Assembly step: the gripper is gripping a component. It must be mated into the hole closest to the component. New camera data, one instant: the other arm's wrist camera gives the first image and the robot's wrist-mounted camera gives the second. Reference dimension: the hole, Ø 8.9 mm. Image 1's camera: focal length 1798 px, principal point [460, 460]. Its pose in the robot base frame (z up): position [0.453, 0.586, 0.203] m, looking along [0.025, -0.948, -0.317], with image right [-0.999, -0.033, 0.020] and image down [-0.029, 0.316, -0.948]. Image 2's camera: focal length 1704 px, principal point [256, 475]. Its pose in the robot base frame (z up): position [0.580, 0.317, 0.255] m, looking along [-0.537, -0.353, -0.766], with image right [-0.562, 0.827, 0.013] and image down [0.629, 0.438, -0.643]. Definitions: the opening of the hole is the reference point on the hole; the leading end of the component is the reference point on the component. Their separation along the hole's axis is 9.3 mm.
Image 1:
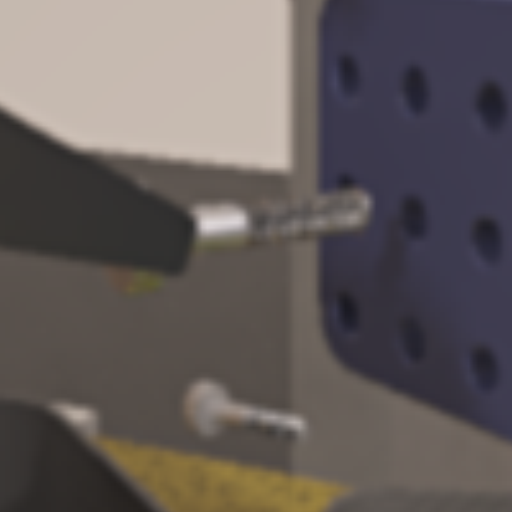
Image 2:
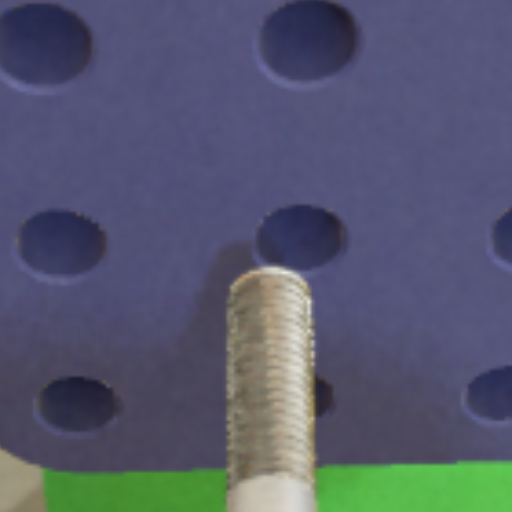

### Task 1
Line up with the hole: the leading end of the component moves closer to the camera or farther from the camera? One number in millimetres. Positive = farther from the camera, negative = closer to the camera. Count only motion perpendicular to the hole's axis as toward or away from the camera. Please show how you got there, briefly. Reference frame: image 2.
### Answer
Image 2: tip at [269, 294], hole at [299, 242]
Image 1: tip at [360, 211], hole at [412, 219]
Let g be the gap along the axis, d the offset away from image 2's camera, and s the offset to the right in image 2
s ≈ -3.3 mm
In image 2 it looks 4.6 mm out along the axis: 0.67 g + 0.74 d + 0.01 s = 4.6
In image 1 it looks -2.7 mm across the axis (down is positive): 0.99 d + 0.14 s = -2.7
Solving: g = 9.4 mm, d = -2.3 mm
So: 2.3

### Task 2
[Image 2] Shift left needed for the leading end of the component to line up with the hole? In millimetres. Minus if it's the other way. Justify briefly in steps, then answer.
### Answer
Tip at [269, 294], hole at [299, 242]
Gap along the axis ≈ 9.3 mm
Pushed straight in, it lands at [264, 228]
Its miss has a component of 33.6 px left
Scale that way ≈ 10.04 px/mm
Offset = 33.6 / 10.04 = 3.3 mm
So: -3.3

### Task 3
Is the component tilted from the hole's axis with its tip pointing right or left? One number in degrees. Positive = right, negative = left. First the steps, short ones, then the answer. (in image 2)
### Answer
Tip at [269, 294]
20 mm back along its center line: [270, 456]
If it were straight, that would be at [281, 452]
The difference has a component of 11.2 px left
At about 11.33 px/mm, that's 11.2 / 11.33 = 1.0 mm
Its rear end leans asin(1.0 / 20) = 3° that way, so its tip points right
So: 3
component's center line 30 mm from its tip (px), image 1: [213, 228]
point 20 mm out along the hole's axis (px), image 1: [321, 230]
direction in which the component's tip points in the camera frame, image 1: [0.85, -0.18, 0.50]
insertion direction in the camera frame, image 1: [0.82, -0.17, 0.55]
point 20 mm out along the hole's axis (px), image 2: [313, 389]
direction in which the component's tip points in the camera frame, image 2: [0.00, -0.78, 0.62]
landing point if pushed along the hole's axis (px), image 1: [402, 206]

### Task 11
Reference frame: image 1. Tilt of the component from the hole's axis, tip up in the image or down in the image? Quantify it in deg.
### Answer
up, 1°

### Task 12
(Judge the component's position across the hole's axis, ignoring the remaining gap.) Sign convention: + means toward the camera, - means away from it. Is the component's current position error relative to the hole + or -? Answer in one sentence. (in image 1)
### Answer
The error is -.

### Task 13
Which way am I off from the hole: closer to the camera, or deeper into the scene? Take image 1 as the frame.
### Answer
Deeper into the scene.
